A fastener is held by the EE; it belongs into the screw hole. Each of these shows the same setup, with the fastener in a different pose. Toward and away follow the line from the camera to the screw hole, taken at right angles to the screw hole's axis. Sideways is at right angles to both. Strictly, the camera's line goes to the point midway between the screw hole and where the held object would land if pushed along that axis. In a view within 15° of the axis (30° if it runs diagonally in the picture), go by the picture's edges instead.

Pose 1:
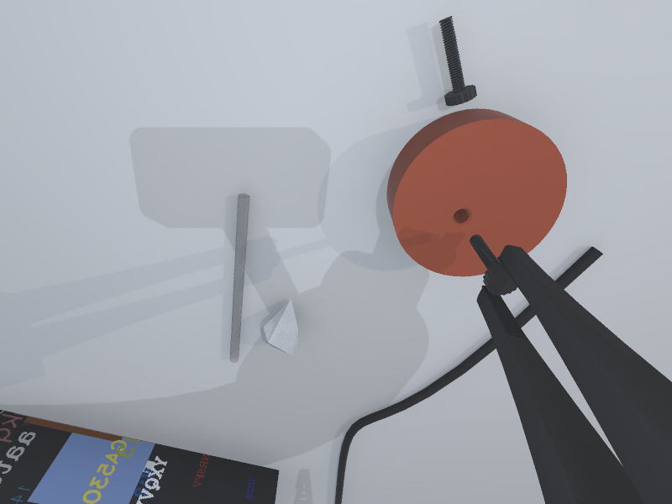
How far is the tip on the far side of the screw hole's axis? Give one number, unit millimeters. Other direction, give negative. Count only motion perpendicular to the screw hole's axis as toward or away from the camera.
4.5

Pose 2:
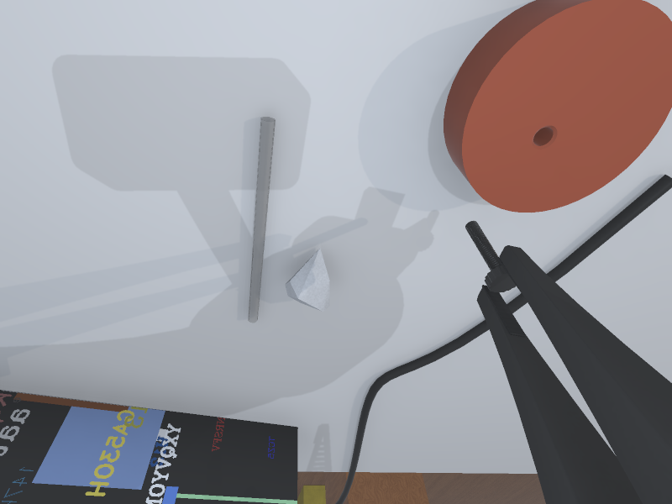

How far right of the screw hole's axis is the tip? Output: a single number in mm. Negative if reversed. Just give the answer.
-30.7

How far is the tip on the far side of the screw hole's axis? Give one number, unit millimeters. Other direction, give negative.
5.8

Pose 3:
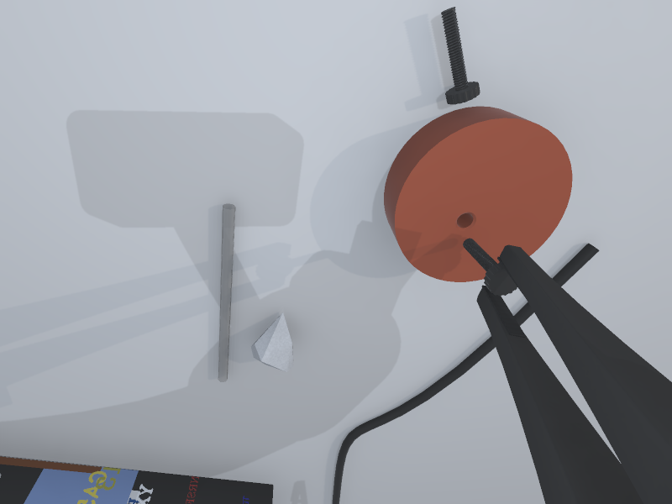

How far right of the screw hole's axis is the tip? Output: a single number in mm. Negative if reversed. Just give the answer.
-3.7

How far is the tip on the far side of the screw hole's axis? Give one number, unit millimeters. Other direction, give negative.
5.7

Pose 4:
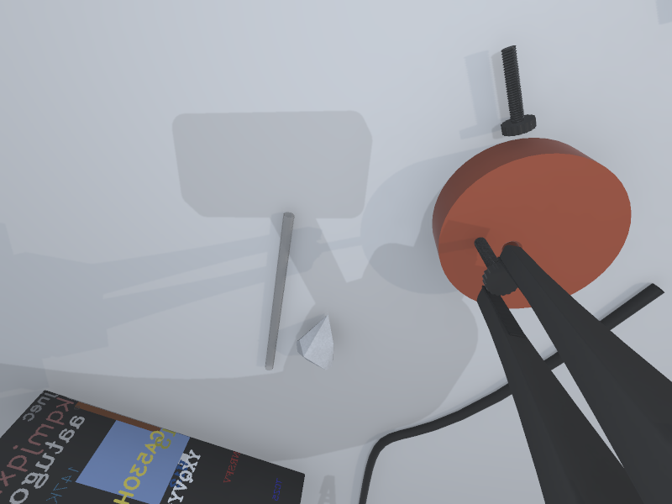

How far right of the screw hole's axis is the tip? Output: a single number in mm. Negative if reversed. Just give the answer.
-7.4

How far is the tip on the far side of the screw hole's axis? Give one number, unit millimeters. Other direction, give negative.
-8.1

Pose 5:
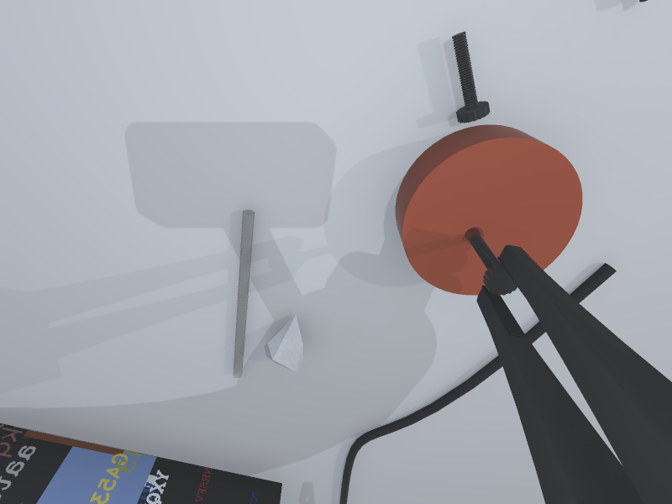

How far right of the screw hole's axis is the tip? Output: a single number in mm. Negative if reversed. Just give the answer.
0.0

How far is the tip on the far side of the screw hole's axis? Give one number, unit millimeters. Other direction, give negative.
0.0

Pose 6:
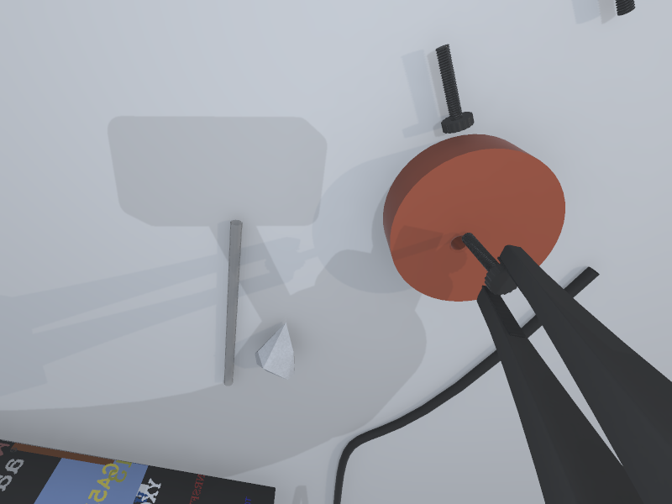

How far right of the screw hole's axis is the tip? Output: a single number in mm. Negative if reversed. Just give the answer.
3.2

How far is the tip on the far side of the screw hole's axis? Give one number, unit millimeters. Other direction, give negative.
-2.6

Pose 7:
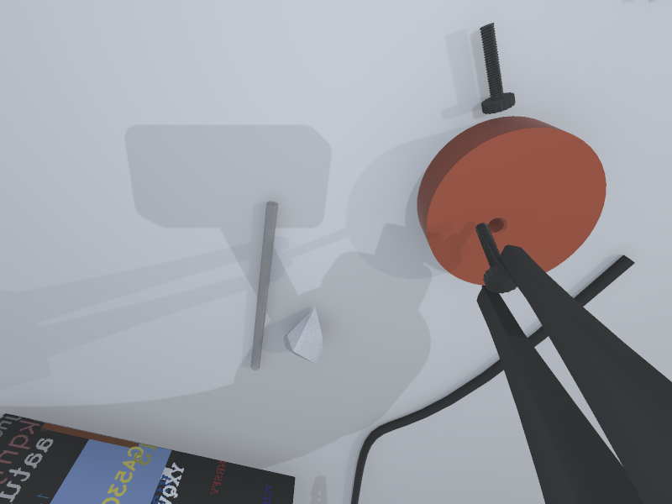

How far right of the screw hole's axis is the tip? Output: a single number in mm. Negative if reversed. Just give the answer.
-3.7

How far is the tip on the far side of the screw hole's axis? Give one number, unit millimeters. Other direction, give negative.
-7.2

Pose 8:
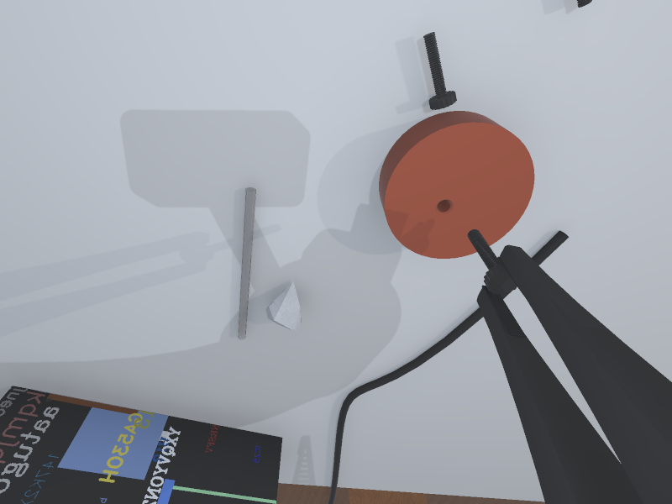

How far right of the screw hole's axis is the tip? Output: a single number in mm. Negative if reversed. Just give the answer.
3.3

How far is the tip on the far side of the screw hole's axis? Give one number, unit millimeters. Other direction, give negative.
-2.5
